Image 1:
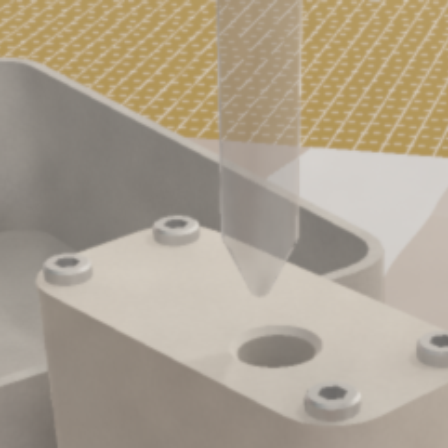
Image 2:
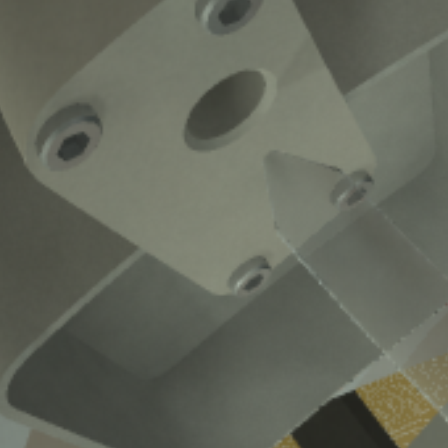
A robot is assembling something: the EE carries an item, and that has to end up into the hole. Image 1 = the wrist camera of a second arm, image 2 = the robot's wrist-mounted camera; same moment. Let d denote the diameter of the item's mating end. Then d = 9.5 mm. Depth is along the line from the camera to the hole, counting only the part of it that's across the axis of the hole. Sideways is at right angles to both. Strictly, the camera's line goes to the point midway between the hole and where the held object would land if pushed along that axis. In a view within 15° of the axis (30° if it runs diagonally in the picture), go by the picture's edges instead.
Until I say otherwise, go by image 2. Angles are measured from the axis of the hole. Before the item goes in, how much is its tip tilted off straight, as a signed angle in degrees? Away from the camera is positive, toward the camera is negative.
+10°

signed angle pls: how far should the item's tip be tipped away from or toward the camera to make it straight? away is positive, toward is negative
-10°

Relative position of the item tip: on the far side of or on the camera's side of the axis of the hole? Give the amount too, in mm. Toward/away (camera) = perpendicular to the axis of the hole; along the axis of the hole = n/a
Far side, 1.9 mm

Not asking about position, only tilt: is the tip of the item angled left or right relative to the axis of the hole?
Left

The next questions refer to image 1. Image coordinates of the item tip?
(259, 291)

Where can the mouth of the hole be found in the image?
(276, 345)

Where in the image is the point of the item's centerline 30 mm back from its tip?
(259, 76)

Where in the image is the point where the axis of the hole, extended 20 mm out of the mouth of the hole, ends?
(270, 199)

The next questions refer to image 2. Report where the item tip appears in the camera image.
(271, 159)

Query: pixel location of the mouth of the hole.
(230, 110)

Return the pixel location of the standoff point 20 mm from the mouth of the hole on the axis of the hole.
(321, 243)

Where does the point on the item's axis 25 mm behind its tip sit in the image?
(405, 305)

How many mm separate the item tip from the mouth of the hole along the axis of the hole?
7.3 mm

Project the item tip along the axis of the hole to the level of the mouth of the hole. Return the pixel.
(241, 113)

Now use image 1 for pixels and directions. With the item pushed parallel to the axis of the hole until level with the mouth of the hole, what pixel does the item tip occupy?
(262, 342)
